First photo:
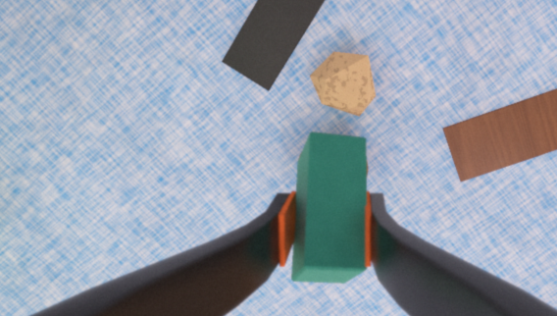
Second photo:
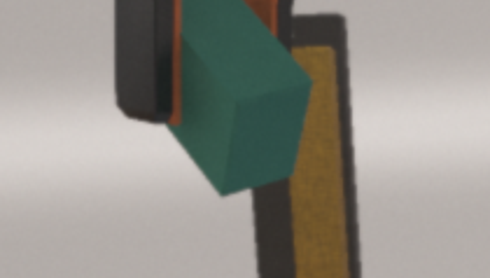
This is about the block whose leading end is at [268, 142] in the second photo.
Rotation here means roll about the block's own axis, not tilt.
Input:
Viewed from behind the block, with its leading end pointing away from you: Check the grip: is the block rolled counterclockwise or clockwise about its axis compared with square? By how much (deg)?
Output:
15 deg clockwise

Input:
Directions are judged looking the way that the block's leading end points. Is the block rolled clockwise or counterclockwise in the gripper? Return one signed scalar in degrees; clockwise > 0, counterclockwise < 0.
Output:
15

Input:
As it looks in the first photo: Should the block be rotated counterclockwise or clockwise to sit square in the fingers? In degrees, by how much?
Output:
15 deg counterclockwise

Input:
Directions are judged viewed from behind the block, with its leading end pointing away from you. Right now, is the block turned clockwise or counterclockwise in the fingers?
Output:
clockwise
